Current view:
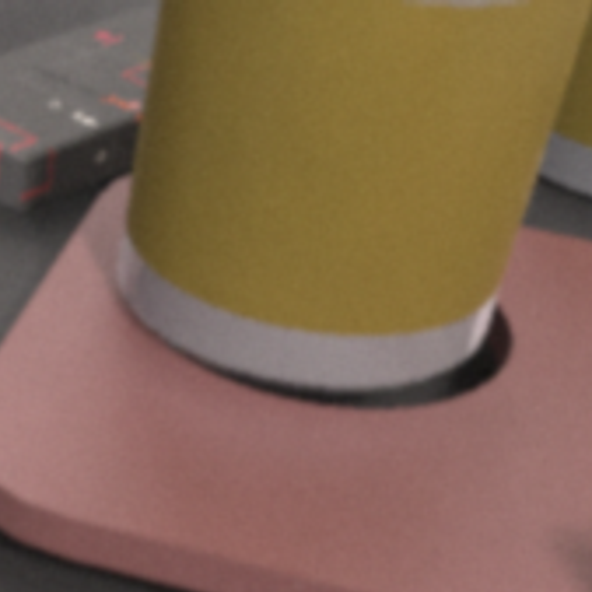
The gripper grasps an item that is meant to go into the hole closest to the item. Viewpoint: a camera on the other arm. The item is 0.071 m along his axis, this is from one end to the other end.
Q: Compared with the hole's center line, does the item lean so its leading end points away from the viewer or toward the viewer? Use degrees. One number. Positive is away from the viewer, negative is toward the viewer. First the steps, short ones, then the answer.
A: Leading end at (297, 304)
30 mm back along its center line: (352, 75)
If it were straight, that would be at (352, 75)
The difference has a component of 0.0 px toward the viewer
At about 3.13 px/mm, that's 0.0 / 3.13 = 0.0 mm
Its rear end leans asin(0.0 / 30) = 0° that way
Answer: 0
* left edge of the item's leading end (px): (132, 273)
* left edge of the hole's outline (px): (138, 274)
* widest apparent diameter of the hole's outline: 381 px
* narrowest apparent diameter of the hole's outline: 178 px
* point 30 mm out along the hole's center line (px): (380, 80)
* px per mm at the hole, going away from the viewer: 3.5
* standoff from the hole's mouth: 0.3 mm
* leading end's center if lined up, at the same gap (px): (323, 306)
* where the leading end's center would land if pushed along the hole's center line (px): (296, 306)
